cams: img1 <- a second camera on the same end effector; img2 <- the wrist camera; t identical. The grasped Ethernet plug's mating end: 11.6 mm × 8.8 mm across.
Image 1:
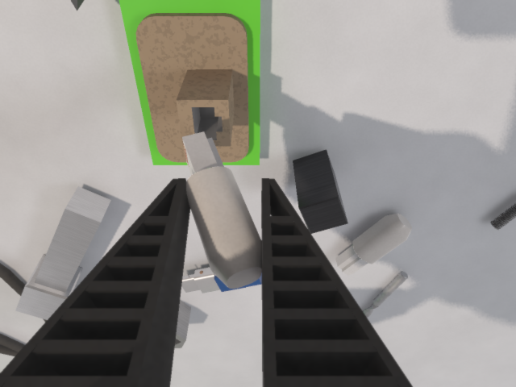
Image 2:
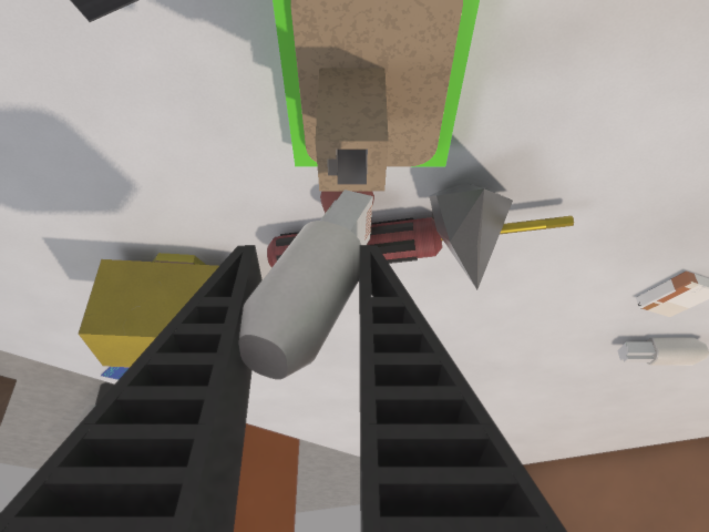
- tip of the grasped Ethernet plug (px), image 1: (194, 146)
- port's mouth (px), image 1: (204, 124)
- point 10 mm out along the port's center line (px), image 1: (201, 139)
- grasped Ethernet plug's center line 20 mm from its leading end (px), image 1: (214, 198)
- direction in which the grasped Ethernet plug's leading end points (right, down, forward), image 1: [-0.36, -0.78, 0.52]
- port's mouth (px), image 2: (351, 167)
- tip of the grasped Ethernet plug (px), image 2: (358, 214)
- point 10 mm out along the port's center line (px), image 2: (351, 199)
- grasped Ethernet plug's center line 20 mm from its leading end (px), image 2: (322, 267)
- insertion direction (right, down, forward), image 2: [0.00, -0.84, 0.54]
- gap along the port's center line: 14 mm
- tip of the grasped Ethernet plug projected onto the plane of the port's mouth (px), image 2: (357, 167)
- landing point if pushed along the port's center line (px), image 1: (200, 124)
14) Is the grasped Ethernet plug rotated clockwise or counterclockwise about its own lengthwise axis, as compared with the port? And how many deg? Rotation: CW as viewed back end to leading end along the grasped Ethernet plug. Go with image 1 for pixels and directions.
1° counterclockwise
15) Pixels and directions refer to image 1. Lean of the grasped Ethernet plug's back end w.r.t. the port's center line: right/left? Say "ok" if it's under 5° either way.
right
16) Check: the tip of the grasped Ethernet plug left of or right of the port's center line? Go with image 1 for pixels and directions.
left
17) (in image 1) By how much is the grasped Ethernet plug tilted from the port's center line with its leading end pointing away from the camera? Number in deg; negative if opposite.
-10
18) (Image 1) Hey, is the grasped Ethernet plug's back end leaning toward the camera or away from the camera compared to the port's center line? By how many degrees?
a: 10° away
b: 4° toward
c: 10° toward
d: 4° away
a
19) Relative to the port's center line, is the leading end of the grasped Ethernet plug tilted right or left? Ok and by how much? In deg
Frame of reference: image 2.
21° right
